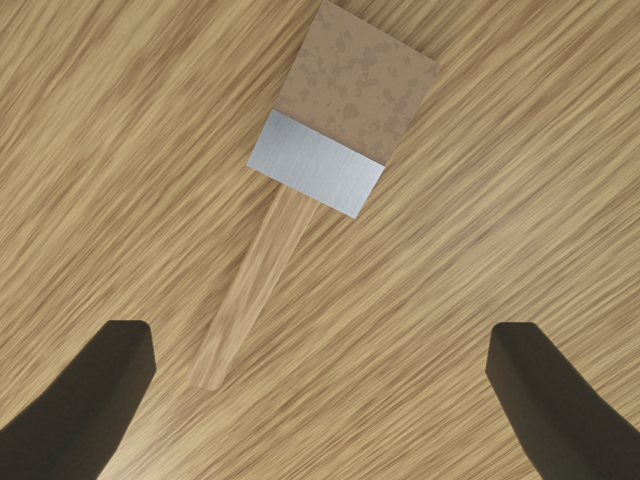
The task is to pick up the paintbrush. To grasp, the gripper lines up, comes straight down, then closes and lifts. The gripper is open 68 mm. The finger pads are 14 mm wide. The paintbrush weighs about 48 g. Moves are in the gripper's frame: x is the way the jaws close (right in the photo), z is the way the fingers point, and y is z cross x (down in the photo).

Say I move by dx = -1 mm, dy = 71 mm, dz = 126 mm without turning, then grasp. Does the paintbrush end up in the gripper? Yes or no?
No

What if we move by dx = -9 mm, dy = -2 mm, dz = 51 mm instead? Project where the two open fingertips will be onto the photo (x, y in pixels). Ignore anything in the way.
(176, 244) and (406, 245)

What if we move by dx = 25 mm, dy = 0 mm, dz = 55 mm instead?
(291, 244) and (515, 245)

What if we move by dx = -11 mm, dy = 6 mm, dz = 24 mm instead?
(141, 312) and (412, 314)

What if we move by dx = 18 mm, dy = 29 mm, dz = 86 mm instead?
(279, 282) and (457, 283)

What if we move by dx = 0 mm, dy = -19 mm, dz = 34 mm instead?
(186, 206) and (456, 208)

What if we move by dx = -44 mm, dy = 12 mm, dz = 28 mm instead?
(24, 324) and (282, 325)

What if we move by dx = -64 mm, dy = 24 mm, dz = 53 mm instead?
(15, 313) and (227, 314)

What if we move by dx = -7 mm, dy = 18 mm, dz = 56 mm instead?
(192, 293) and (404, 294)
